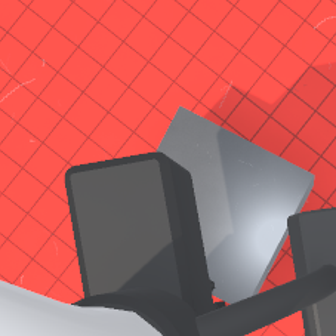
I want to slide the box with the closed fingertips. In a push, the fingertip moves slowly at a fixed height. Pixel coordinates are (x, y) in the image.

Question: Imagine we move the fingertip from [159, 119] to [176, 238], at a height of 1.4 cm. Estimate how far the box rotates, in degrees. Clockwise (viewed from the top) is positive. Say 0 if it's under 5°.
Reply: -25
